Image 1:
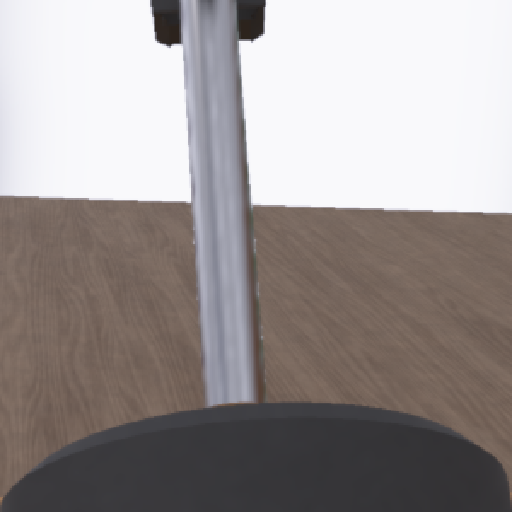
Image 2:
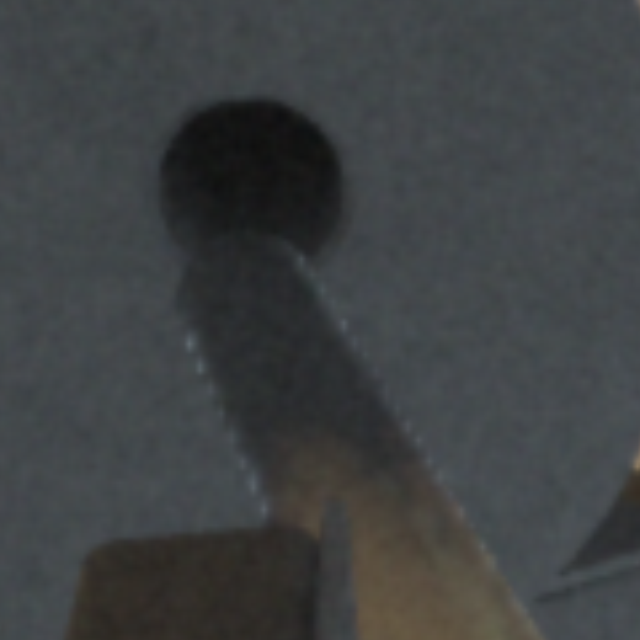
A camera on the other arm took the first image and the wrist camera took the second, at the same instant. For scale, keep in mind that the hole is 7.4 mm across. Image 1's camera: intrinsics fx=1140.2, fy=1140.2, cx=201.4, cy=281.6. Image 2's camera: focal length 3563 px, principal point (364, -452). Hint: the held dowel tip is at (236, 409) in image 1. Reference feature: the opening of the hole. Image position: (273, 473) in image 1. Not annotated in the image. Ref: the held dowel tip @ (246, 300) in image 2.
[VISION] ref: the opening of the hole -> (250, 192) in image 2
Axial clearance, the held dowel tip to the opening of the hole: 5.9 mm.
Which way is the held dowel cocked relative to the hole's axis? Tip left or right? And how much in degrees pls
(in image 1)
Left, 0.3°

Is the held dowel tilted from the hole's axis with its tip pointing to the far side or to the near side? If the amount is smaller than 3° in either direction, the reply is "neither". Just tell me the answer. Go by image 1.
Far side

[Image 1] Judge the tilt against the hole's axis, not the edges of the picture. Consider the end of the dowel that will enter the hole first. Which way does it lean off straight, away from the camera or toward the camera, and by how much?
Away from the camera, 10.3°
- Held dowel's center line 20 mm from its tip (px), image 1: (220, 190)
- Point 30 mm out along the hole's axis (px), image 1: (246, 168)
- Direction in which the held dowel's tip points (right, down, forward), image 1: [0.06, 0.95, -0.31]
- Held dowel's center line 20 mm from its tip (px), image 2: (333, 462)
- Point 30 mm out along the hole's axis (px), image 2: (212, 435)
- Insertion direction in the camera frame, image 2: [0.01, -0.07, 1.00]
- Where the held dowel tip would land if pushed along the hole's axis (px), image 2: (252, 258)
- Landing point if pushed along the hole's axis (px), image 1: (240, 476)
